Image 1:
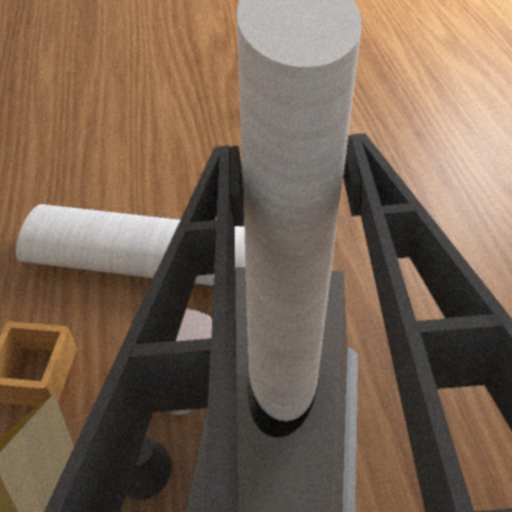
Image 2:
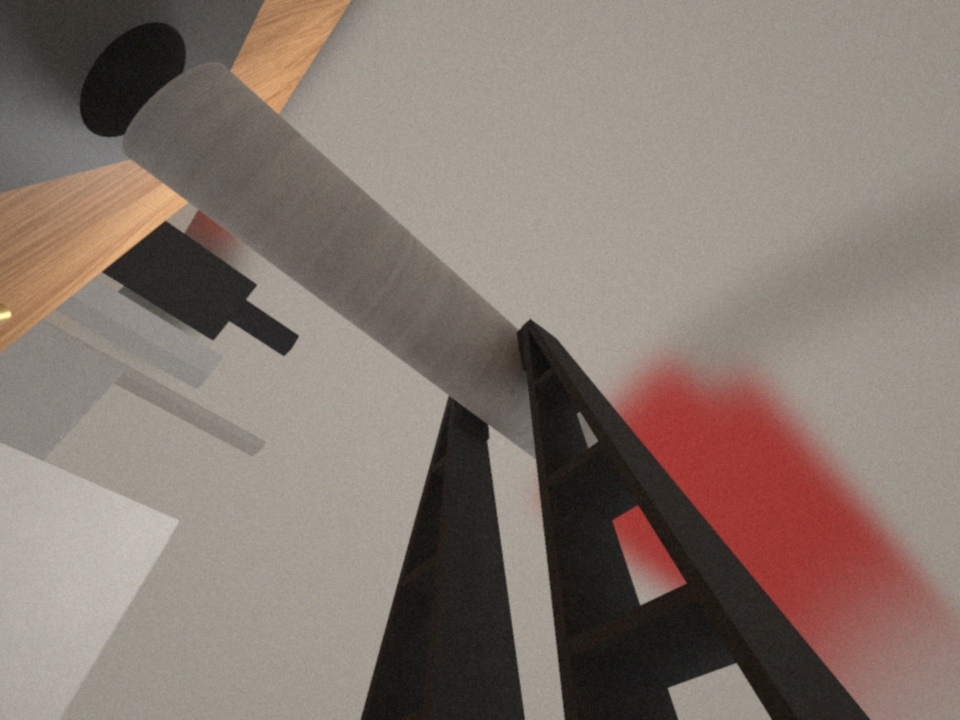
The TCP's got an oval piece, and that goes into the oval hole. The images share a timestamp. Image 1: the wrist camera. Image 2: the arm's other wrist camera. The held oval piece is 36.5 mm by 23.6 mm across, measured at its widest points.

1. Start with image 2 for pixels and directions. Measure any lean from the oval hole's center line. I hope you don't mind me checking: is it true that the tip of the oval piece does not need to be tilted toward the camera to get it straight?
Yes
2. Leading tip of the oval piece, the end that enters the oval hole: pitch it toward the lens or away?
Away
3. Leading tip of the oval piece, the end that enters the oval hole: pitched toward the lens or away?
Toward the lens
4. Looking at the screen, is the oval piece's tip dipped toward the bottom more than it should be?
No
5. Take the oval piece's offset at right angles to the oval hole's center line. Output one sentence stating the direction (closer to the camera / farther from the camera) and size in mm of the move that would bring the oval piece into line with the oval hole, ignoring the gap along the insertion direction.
Move it 2 mm closer to the camera.
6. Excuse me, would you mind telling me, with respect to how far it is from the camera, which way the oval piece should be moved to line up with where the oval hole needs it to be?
Nearer the camera
